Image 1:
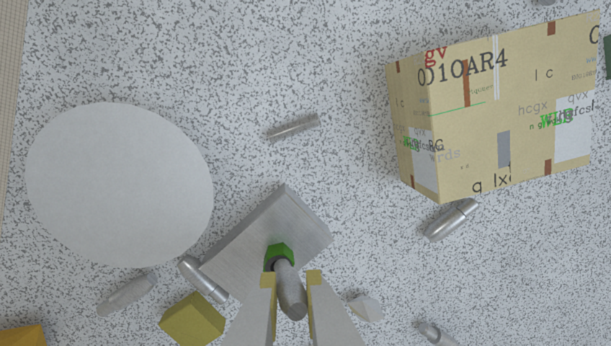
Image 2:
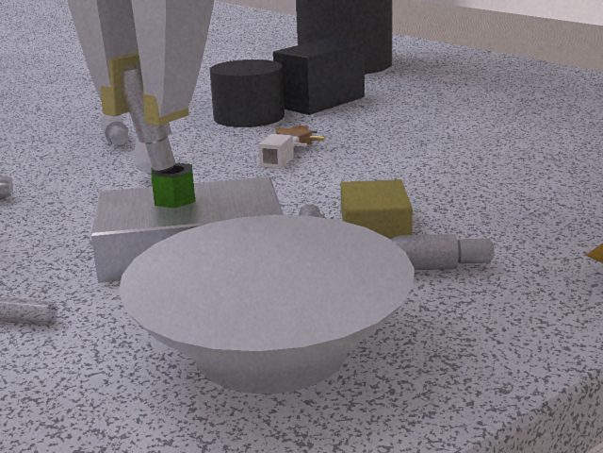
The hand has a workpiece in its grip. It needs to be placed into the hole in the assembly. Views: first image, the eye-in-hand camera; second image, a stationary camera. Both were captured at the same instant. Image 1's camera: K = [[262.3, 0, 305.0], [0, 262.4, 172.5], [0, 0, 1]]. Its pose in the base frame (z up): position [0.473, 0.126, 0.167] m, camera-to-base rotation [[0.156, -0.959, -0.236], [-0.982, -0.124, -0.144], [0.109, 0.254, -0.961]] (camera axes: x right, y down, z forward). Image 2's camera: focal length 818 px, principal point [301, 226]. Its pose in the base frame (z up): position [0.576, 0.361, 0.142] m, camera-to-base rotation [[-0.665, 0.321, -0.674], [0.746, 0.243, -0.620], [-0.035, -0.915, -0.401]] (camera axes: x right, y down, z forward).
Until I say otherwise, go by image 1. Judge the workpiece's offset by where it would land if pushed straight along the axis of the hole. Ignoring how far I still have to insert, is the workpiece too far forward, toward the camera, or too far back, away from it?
It's too far forward.

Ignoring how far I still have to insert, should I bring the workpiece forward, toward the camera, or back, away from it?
I should bring it back.

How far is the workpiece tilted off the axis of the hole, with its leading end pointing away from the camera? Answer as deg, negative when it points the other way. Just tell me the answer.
7

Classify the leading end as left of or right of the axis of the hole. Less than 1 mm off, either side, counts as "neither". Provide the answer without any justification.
right

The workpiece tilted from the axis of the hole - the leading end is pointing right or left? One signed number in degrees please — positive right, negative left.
-8

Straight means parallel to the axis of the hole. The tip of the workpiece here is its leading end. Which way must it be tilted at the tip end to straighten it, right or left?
right
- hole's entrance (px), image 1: [278, 267]
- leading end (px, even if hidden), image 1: [281, 265]
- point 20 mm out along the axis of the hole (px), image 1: [279, 291]
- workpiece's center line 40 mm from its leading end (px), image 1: [296, 308]
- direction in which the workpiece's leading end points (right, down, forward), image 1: [-0.25, -0.13, 0.96]
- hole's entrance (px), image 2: [171, 169]
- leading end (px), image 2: [165, 168]
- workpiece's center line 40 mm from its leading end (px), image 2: [135, 72]
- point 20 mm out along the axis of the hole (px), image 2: [166, 121]
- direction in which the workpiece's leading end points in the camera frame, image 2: [0.22, 0.88, 0.41]
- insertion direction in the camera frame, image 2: [0.04, 0.92, 0.40]
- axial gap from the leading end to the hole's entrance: 0.001 m
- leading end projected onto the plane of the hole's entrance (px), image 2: [165, 170]
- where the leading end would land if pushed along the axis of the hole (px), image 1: [281, 264]
